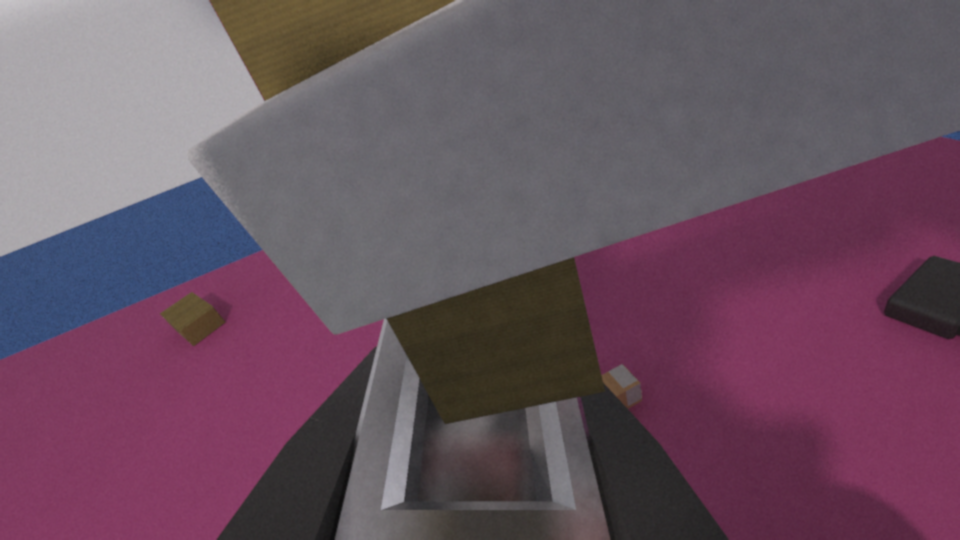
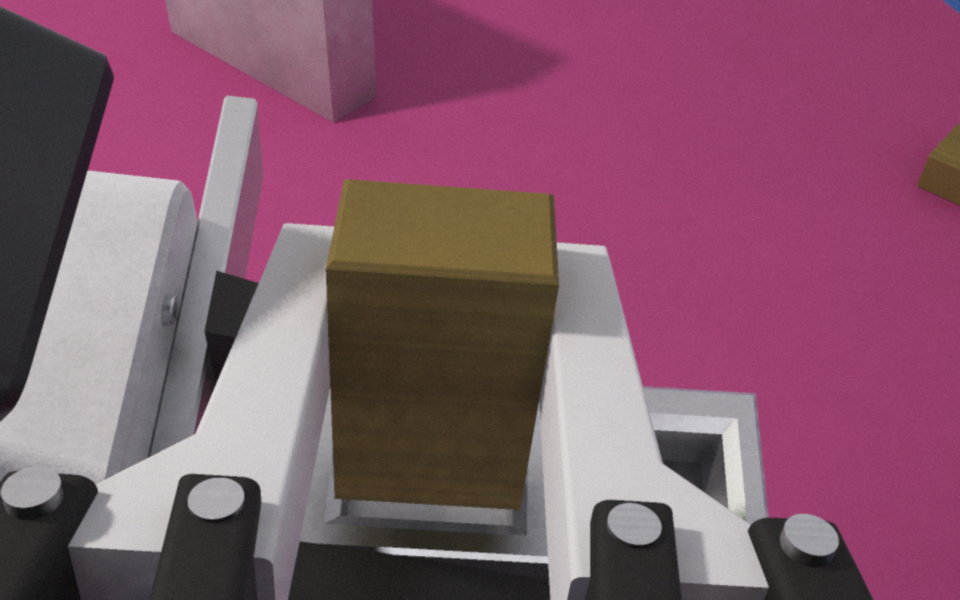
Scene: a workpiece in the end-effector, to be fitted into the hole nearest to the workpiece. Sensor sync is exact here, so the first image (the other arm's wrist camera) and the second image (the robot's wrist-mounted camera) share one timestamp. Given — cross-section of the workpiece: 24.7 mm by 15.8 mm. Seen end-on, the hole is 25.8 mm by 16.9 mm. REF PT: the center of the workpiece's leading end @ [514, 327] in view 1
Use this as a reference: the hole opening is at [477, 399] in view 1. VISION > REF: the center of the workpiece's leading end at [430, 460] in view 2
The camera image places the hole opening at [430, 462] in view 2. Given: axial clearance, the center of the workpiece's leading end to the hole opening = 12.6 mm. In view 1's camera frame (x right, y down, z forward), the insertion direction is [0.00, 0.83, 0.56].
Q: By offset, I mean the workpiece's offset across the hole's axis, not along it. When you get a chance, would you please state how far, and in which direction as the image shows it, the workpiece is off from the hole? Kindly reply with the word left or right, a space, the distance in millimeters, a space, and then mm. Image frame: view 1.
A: right 4.4 mm
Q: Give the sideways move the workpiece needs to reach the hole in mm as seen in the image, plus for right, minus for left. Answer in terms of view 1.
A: -4.4 mm
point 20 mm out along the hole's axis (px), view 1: [478, 277]
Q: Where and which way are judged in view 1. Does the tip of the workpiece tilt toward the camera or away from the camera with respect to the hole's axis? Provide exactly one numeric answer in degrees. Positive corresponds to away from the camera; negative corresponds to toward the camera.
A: 1
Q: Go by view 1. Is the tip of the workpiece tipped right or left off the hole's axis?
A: right
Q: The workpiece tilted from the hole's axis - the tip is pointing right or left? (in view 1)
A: right
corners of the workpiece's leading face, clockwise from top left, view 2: [352, 415], [513, 426], [514, 508], [340, 497]
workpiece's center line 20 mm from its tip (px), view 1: [461, 177]
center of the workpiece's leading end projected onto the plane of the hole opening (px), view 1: [510, 398]
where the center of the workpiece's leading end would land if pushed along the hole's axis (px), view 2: [428, 490]
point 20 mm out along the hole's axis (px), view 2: [433, 410]
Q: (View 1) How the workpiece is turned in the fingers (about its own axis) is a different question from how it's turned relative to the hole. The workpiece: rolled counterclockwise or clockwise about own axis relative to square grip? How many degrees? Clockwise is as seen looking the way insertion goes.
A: 0 degrees
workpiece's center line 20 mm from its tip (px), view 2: [437, 361]
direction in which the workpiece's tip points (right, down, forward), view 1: [0.30, 0.79, 0.53]
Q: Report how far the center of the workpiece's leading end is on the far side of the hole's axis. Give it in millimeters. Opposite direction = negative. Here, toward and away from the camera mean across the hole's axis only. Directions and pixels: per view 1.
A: 0.3
